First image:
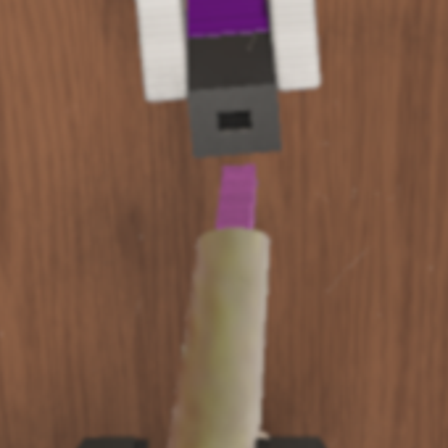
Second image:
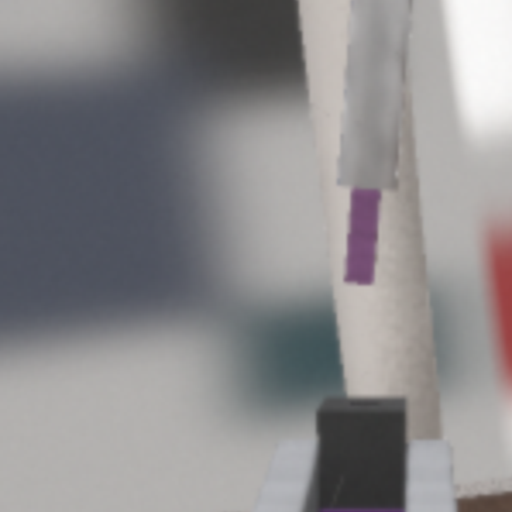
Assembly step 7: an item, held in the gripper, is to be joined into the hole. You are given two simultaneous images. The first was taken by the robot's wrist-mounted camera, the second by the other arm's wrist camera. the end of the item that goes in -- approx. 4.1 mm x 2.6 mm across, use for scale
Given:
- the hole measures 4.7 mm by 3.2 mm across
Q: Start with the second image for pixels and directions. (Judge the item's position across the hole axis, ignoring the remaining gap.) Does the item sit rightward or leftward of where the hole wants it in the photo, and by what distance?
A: Leftward, 0.7 mm
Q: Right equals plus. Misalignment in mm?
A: -0.7 mm
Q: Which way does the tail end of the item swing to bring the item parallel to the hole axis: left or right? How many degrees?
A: left, 5°
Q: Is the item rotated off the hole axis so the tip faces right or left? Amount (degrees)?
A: left, 5°
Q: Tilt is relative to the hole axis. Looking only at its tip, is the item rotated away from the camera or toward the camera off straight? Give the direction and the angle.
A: Away from the camera, 5°
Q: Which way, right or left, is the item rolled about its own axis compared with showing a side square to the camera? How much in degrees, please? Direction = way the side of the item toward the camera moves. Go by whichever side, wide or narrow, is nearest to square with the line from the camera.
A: Unclear from this view: probably between 21° left and 35° right. I'd look again from closer, or from another side.
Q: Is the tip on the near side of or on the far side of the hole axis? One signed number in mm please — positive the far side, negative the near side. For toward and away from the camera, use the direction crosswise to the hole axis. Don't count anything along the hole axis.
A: -4.9
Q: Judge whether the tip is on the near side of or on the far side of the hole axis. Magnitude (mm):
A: near side, 4.9 mm
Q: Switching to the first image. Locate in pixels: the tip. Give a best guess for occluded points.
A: (240, 174)
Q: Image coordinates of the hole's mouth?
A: (234, 121)
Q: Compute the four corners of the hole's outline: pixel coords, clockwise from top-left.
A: (217, 113), (250, 110), (251, 129), (219, 132)
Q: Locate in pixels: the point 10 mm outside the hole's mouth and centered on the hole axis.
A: (237, 165)
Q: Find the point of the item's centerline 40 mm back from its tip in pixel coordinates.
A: (216, 416)
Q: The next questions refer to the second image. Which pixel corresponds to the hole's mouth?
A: (364, 403)
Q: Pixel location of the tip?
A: (358, 283)
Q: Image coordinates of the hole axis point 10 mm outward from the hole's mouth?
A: (363, 337)
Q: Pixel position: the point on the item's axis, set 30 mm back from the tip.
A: (376, 69)
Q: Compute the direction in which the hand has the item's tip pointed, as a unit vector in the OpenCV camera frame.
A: [-0.09, 0.99, 0.14]
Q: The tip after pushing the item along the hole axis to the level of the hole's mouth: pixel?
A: (359, 409)
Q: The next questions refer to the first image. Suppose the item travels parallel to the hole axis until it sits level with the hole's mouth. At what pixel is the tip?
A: (234, 92)
